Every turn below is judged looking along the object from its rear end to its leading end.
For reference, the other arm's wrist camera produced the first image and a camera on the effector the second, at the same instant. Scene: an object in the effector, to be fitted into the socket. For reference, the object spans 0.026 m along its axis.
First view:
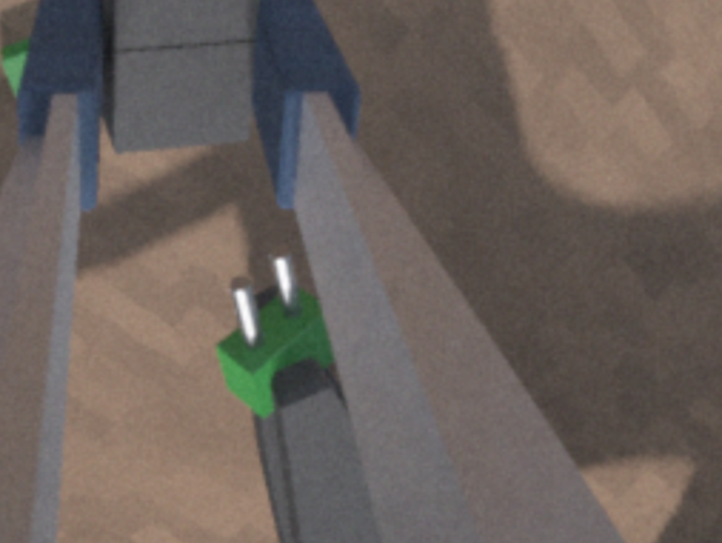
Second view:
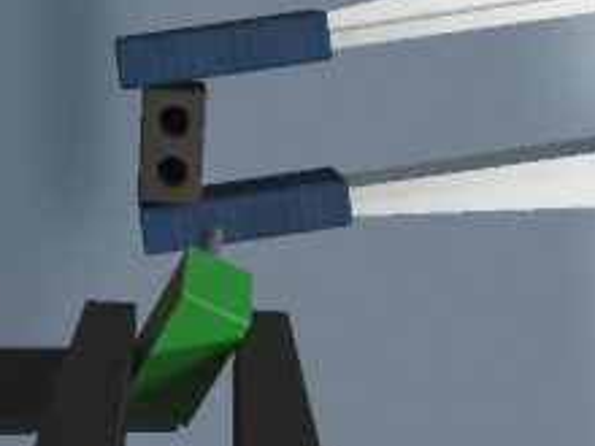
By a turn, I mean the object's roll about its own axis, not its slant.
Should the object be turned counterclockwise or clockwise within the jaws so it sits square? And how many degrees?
counterclockwise, 23.4°
